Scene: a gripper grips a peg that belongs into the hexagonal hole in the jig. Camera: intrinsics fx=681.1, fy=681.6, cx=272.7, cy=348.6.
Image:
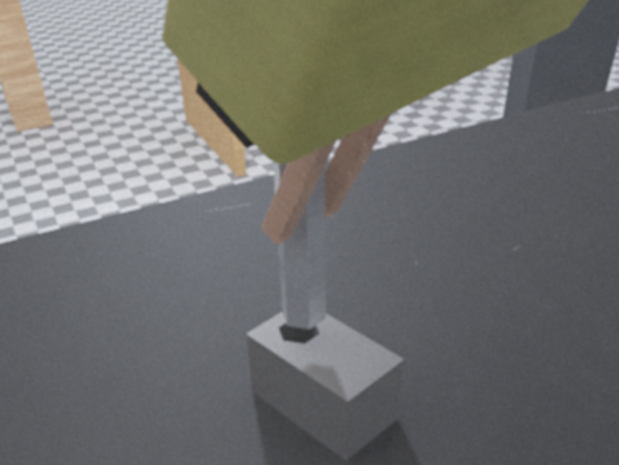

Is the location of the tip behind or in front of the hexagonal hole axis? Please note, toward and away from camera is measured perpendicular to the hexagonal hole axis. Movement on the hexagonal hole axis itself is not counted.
In front
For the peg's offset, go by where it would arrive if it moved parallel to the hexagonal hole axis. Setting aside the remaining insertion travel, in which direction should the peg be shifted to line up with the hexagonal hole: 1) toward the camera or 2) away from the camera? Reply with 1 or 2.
2
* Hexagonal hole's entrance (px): [298, 330]
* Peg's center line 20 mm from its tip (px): [302, 275]
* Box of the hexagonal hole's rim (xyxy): [278, 318, 319, 343]
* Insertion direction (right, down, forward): [0.05, 0.76, 0.65]
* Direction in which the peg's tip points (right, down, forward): [0.06, 0.75, 0.66]
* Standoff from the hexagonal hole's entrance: 13 mm
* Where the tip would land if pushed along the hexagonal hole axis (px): [304, 338]
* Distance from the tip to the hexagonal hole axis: 6 mm
